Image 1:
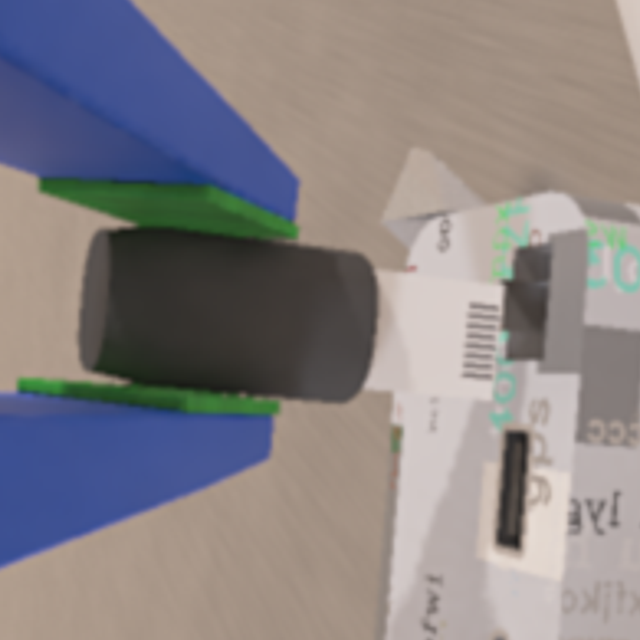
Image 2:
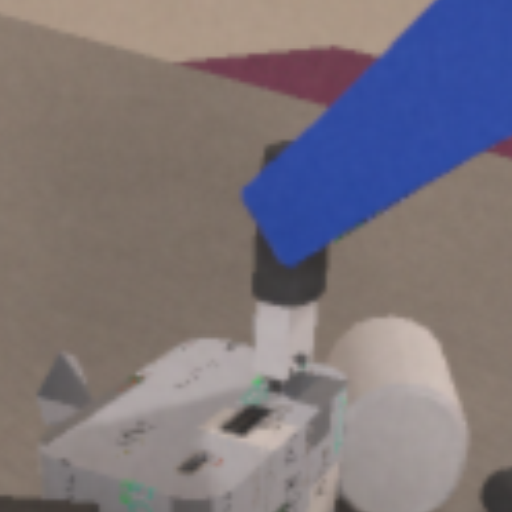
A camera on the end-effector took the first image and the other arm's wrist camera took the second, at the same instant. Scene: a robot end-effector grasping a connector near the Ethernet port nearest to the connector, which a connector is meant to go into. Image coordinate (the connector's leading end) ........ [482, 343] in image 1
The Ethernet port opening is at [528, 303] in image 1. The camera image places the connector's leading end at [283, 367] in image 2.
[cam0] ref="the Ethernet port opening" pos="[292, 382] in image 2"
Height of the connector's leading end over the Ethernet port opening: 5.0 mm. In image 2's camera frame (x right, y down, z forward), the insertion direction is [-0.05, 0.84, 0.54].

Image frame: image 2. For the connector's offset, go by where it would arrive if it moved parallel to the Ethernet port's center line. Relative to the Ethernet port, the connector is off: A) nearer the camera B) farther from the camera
A
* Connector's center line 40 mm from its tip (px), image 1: [107, 301]
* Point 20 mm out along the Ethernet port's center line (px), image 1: [356, 281]
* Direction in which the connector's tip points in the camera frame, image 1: [0.94, 0.08, 0.34]
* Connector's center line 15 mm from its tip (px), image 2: [288, 293]
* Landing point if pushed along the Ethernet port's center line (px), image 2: [281, 391]
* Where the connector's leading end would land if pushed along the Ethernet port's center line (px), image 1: [523, 347]
